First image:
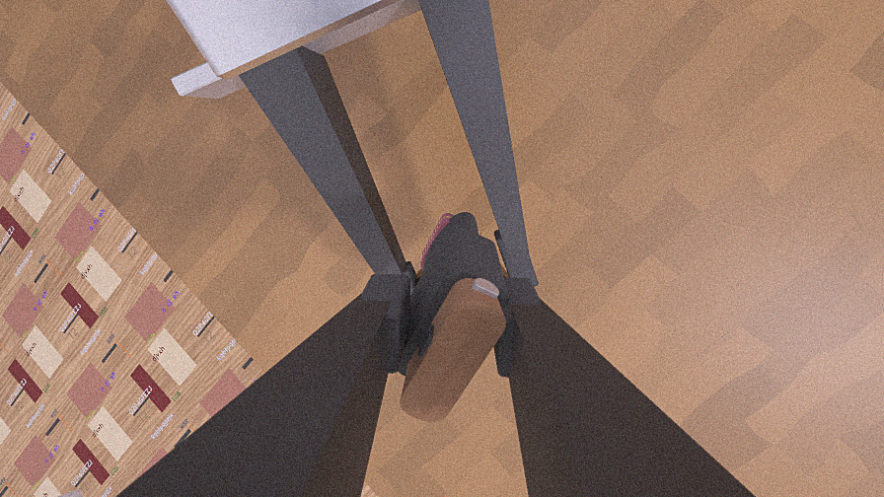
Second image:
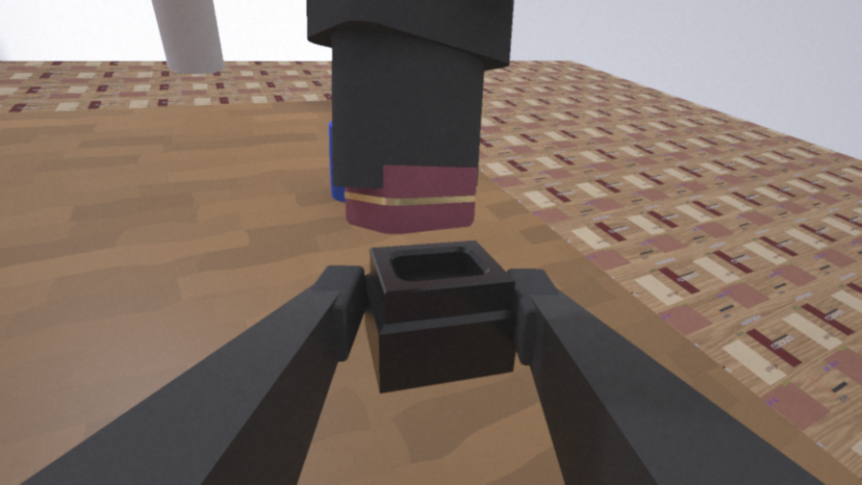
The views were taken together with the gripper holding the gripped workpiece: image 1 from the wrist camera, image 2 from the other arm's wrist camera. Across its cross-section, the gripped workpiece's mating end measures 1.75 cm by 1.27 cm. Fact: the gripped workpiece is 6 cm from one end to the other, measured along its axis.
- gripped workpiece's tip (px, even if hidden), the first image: (449, 241)
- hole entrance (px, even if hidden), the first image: (462, 293)
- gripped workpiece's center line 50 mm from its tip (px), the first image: (450, 335)
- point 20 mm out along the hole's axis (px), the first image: (460, 314)
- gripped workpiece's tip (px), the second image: (411, 224)
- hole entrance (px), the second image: (437, 262)
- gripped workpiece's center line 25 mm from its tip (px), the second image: (416, 51)
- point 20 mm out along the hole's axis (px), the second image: (441, 173)
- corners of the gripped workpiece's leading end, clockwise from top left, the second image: (343, 222), (425, 216), (476, 225), (391, 235)
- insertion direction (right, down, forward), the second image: [-0.03, 0.92, 0.38]
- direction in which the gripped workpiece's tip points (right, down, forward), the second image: [-0.04, 0.98, 0.19]
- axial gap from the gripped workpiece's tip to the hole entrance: 1.70 cm
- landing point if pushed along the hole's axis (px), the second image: (409, 318)
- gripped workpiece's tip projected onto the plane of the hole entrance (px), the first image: (453, 231)
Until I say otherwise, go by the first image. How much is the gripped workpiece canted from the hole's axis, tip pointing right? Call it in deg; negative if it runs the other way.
-5
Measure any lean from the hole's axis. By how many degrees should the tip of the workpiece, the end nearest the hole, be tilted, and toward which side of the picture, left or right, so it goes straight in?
5° to the right
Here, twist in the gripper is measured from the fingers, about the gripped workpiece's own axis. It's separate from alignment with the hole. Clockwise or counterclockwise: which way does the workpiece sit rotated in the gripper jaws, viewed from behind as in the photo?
Clockwise
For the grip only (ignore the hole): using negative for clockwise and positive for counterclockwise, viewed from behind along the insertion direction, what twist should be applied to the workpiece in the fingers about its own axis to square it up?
25°
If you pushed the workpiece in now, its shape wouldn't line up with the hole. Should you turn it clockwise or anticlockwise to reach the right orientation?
Turn it clockwise.
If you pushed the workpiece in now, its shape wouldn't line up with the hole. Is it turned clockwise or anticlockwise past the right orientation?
It's turned anticlockwise past it.
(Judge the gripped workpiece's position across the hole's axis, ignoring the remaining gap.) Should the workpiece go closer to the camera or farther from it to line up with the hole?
Farther
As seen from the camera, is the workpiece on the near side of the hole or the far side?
near
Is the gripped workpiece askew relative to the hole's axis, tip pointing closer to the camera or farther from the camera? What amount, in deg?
closer, 10°
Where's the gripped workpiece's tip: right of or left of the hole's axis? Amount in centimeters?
left, 0.73 cm
